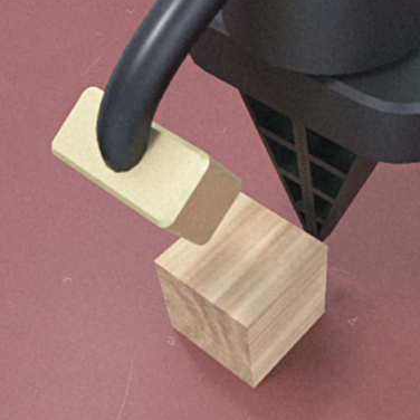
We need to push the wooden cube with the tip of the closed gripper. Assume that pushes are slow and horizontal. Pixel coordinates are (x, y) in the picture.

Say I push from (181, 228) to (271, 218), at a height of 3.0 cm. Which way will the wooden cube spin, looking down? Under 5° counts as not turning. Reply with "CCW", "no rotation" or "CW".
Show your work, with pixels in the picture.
In the picture, it goes mostly right.
The center of mass is at (245, 288). Projected to the push's height, it's at (244, 282).
The push's line passes above the center of mass.
Pushing right, above the center of mass, turns it clockwise.
Answer: CW
